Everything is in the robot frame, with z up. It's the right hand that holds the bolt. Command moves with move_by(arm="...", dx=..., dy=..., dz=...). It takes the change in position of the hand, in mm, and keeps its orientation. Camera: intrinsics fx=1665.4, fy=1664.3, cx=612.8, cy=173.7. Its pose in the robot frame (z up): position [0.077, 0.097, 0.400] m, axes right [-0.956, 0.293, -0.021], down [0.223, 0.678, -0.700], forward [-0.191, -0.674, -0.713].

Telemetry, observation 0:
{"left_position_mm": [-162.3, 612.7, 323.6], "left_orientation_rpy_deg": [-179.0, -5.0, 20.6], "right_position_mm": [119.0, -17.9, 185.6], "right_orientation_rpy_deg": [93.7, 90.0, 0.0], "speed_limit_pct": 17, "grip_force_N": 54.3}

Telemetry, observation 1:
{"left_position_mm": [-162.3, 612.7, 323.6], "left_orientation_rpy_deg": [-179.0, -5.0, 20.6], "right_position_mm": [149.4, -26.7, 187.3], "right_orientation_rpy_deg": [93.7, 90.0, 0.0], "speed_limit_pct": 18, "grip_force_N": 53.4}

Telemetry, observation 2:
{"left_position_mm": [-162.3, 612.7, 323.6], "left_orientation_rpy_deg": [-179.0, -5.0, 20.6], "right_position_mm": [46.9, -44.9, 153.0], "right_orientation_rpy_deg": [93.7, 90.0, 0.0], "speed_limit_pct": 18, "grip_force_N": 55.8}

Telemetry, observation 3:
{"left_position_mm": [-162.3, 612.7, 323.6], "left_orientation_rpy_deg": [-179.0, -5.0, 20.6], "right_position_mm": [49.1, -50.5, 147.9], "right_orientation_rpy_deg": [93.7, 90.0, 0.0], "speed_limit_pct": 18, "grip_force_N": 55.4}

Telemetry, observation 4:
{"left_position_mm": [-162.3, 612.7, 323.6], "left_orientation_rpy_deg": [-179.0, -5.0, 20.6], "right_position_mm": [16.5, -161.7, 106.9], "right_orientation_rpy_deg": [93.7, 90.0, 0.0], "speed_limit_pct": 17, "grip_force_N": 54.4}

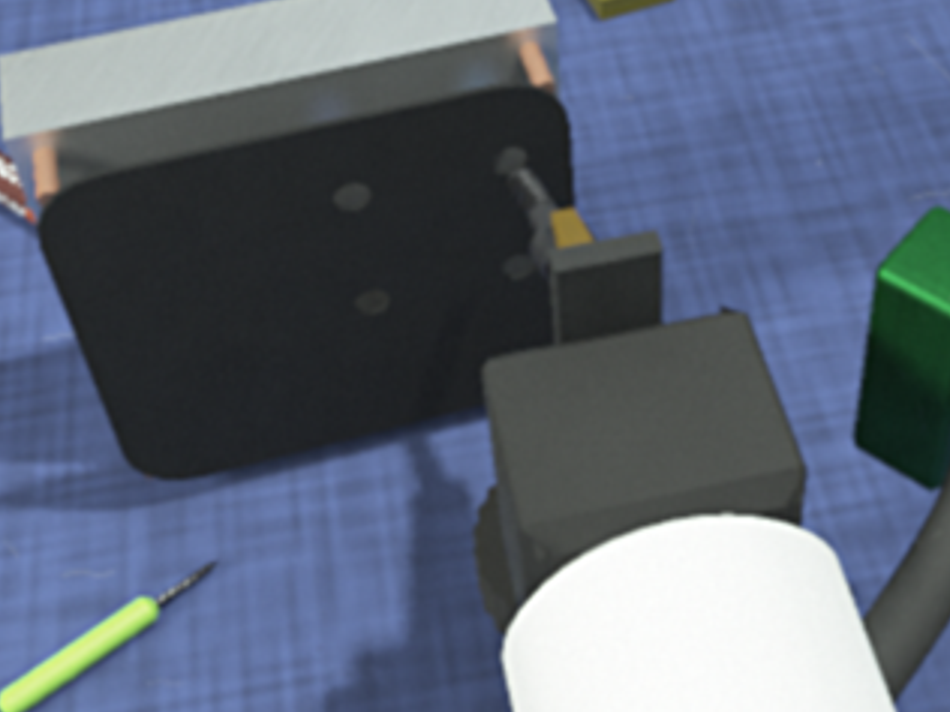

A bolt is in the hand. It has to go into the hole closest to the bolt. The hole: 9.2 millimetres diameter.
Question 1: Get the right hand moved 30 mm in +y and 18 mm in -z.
move_by(arm="right", dx=0.0, dy=30.0, dz=-18.0)

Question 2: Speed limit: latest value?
17%

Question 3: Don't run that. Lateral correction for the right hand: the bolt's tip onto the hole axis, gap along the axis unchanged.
move_by(arm="right", dx=1.1, dy=0.0, dz=-0.2)
